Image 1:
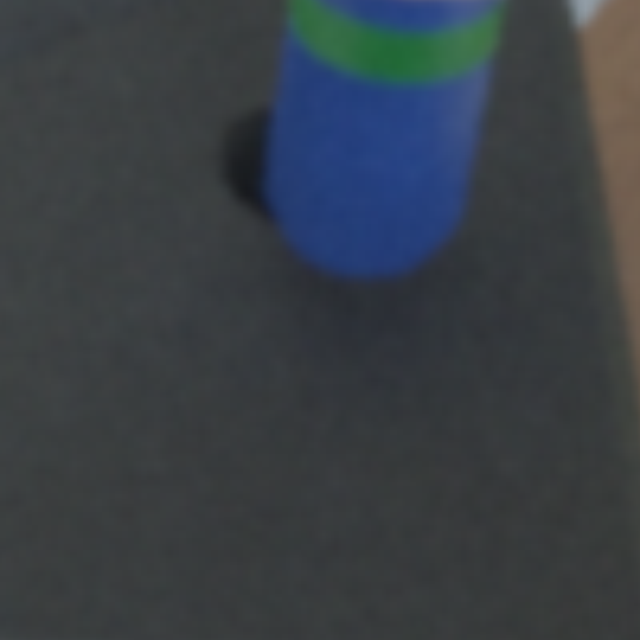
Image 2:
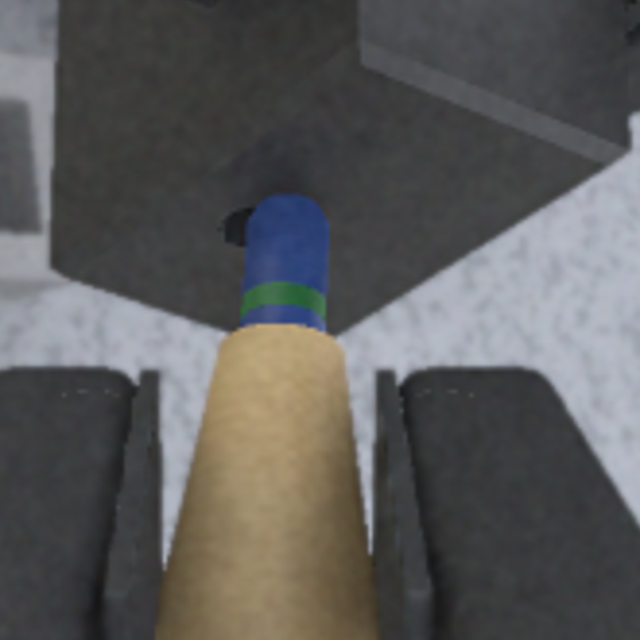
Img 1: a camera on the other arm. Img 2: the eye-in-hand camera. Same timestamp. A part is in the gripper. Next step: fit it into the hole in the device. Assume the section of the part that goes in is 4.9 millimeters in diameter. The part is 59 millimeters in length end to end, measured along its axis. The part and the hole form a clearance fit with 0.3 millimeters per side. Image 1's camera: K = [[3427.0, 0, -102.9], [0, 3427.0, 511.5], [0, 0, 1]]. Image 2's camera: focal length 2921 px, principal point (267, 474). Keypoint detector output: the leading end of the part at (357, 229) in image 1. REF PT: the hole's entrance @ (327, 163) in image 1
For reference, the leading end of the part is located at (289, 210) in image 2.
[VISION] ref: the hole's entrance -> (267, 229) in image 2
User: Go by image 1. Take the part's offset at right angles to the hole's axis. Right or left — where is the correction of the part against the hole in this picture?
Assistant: Left
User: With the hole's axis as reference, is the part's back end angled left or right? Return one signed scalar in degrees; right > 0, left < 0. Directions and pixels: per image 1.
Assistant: +2
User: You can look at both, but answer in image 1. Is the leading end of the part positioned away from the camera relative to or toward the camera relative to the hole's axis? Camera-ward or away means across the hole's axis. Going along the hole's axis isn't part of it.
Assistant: Toward
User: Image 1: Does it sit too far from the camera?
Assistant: No.
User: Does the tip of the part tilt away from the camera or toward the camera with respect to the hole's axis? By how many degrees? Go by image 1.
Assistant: 2 degrees toward
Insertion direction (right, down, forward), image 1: [0.00, 0.72, 0.70]
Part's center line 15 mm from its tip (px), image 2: (276, 437)
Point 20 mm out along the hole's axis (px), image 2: (267, 534)
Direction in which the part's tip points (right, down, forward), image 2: [0.05, -0.90, 0.43]
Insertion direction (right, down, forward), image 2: [0.00, -0.90, 0.43]
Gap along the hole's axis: 0 mm
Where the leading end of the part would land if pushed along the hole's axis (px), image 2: (289, 206)
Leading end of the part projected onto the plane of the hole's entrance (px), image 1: (356, 236)
